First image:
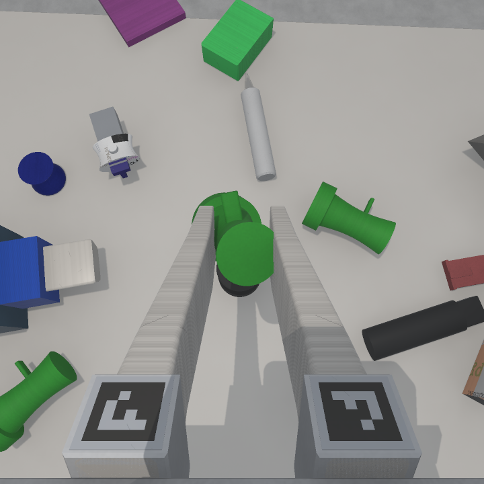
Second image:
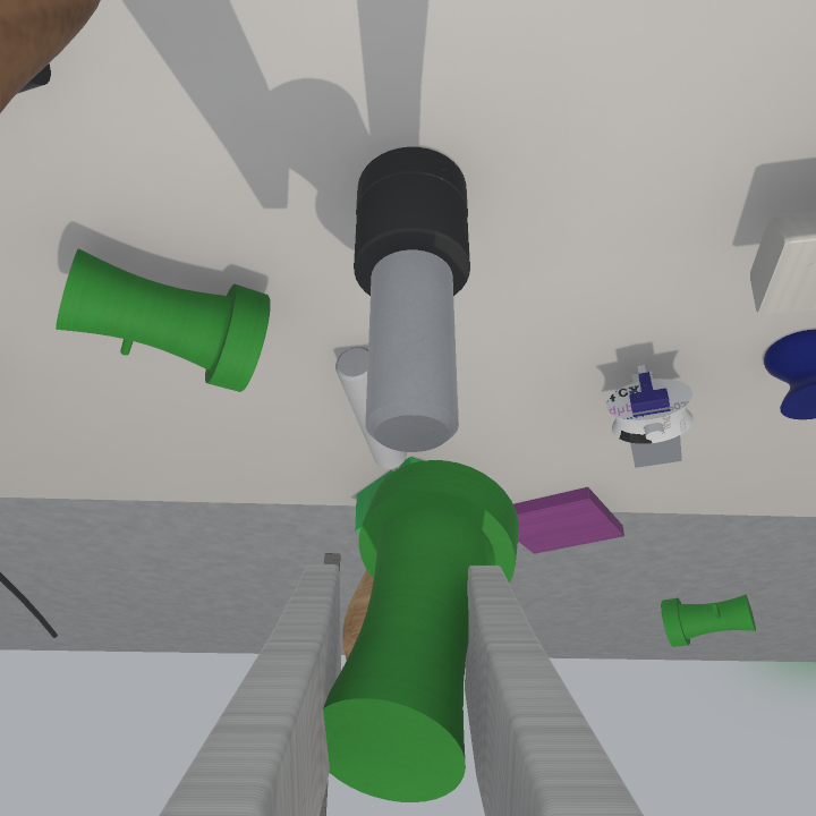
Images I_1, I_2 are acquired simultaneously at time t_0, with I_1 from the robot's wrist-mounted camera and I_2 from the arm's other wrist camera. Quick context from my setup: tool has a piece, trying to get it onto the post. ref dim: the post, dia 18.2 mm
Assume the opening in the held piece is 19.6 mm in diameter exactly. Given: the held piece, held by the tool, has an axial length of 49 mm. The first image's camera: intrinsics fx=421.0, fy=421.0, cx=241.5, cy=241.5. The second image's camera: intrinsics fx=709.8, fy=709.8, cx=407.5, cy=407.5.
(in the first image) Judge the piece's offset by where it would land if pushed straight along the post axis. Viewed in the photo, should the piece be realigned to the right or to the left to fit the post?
Right
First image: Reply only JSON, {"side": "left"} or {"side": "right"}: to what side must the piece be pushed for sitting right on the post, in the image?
{"side": "right"}
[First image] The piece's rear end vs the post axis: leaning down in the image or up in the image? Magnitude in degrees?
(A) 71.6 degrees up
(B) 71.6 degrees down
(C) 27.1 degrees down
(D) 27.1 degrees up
C
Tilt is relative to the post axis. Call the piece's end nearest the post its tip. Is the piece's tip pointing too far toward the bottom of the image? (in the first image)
No
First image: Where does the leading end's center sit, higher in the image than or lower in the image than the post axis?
higher
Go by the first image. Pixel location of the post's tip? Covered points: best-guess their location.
(238, 251)
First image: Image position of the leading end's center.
(224, 225)
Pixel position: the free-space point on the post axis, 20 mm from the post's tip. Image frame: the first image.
(238, 241)
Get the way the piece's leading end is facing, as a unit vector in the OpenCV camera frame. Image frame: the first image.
[-0.20, -0.23, 0.95]
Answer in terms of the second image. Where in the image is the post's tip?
(412, 434)
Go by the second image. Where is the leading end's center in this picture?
(443, 521)
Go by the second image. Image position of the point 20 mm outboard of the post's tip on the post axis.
(411, 531)
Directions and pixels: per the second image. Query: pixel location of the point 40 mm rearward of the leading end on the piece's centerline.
(400, 694)
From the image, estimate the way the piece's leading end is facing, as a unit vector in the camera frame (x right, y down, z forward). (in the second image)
[0.20, -0.50, 0.85]
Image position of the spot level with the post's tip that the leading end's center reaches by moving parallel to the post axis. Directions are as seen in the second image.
(442, 455)
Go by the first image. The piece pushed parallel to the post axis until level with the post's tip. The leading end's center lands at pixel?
(225, 233)
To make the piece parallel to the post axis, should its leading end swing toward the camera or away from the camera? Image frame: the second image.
toward
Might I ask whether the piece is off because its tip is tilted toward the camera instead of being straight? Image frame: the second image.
No
